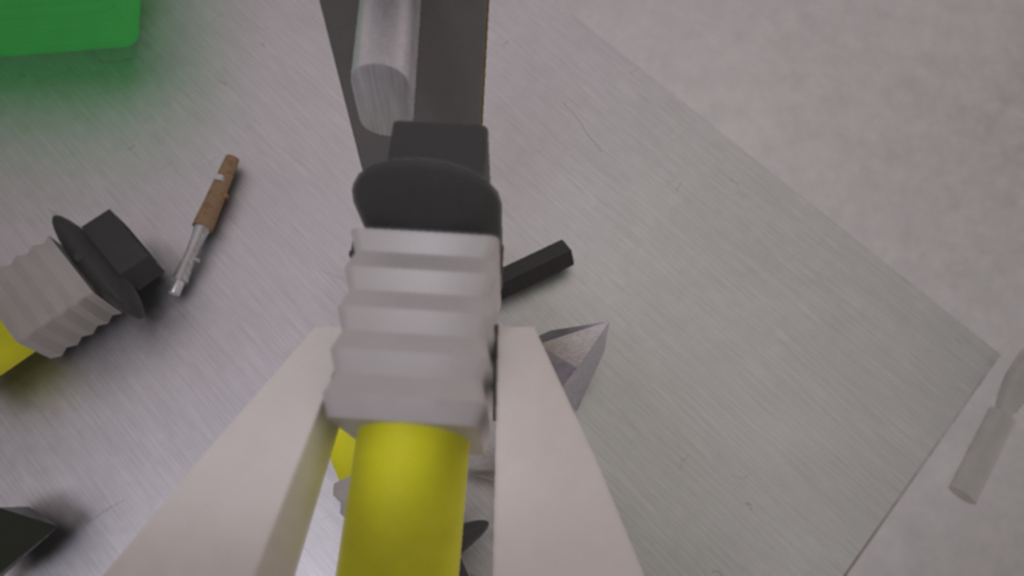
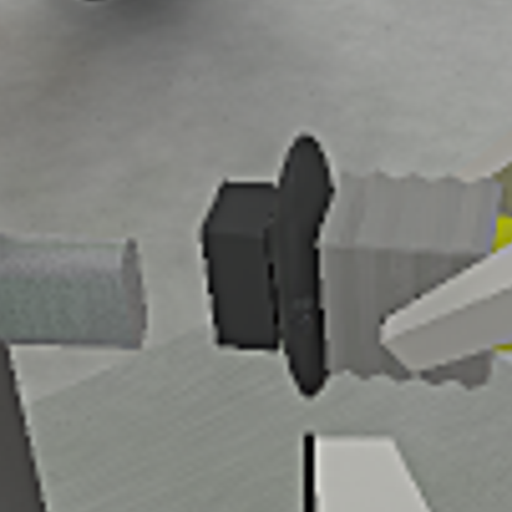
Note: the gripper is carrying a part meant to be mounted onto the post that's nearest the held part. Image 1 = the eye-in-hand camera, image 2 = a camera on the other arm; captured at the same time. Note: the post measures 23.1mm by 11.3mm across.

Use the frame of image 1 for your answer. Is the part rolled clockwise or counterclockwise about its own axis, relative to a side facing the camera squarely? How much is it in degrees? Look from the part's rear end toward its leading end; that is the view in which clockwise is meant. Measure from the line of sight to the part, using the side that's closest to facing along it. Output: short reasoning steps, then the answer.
Across its leading end, its midline runs from [403, 163] to [490, 168]
Square to the camera, that would run from [403, 160] to [489, 172]
So it's rolled about 9° counterclockwise
Answer: counterclockwise, 9 degrees

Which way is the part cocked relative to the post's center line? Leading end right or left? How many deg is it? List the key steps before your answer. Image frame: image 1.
Leading end at [446, 166]
50 mm back along its center line: [417, 414]
If it were straight, that would be at [436, 415]
The difference has a component of 18.8 px left
At about 5.85 px/mm, that's 18.8 / 5.85 = 3.2 mm
Its rear end leans asin(3.2 / 50) = 4° that way, so its leading end points right
Answer: right, 4 degrees

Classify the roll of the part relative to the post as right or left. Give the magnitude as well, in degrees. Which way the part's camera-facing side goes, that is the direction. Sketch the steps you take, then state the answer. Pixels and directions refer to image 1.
Across its leading end, its midline runs from [403, 163] to [490, 168]
Matched to the post, that would run from [403, 162] to [490, 170]
So it's rolled about 4° left
Answer: left, 4 degrees
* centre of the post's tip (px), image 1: [383, 102]
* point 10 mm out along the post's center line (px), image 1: [379, 143]
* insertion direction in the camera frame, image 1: [0.00, -0.93, 0.38]
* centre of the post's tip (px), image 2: [134, 294]
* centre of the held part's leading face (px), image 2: [219, 264]
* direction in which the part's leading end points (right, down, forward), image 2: [-0.97, -0.08, 0.22]
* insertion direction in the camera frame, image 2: [-0.98, -0.04, 0.17]
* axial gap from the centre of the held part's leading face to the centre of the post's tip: 13.7 mm
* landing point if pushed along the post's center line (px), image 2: [152, 262]
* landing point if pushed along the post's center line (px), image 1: [449, 109]
